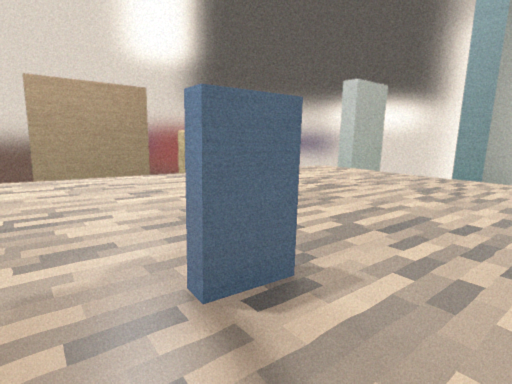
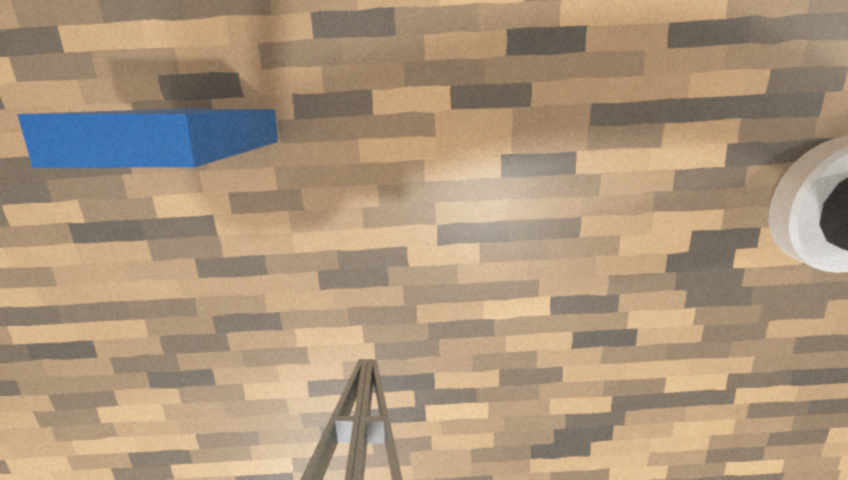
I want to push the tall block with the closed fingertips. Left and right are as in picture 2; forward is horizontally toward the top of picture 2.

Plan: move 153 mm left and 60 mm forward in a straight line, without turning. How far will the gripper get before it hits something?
All the way
